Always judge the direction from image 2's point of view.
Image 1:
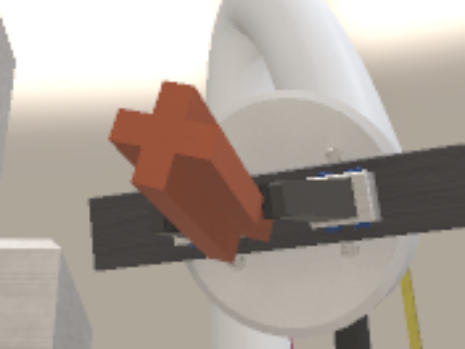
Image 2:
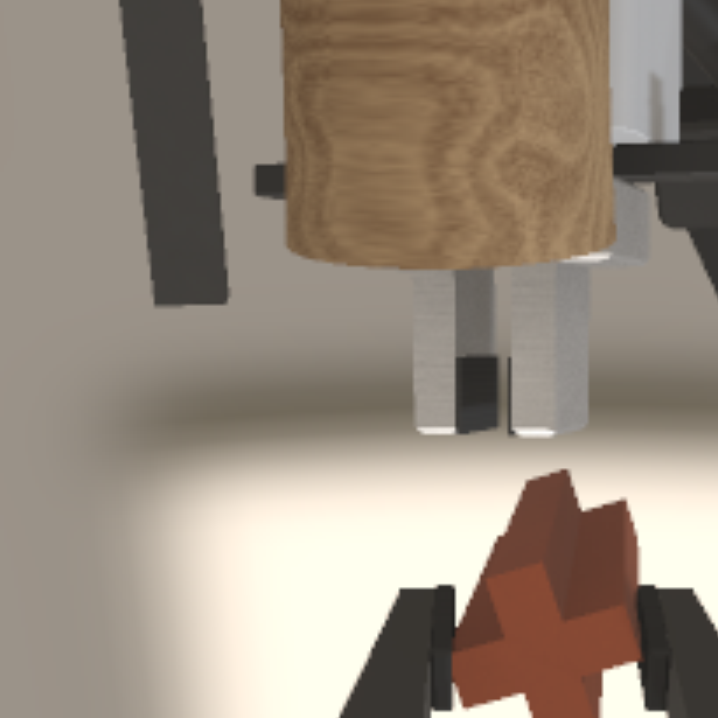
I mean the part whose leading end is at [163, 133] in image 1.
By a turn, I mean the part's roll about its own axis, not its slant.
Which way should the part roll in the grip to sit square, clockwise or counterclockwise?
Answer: Clockwise

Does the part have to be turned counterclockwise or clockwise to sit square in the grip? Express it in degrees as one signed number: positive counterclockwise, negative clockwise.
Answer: -18
